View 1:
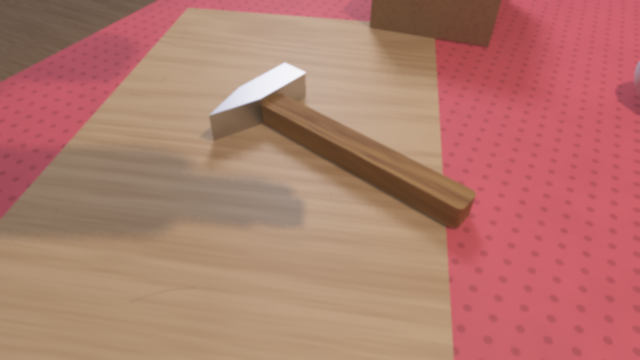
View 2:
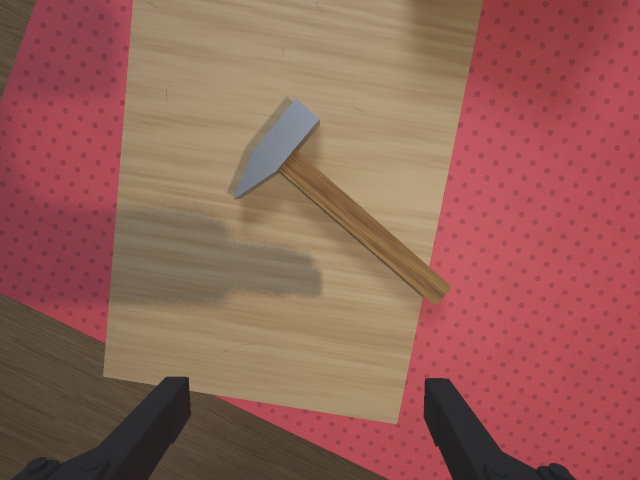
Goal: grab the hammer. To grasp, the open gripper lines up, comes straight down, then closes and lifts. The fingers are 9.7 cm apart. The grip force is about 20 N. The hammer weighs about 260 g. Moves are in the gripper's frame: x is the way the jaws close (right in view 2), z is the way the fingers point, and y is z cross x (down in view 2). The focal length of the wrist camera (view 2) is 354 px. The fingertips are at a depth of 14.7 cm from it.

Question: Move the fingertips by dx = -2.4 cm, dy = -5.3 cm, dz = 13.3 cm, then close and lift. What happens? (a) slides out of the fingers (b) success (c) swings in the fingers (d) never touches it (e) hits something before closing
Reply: e
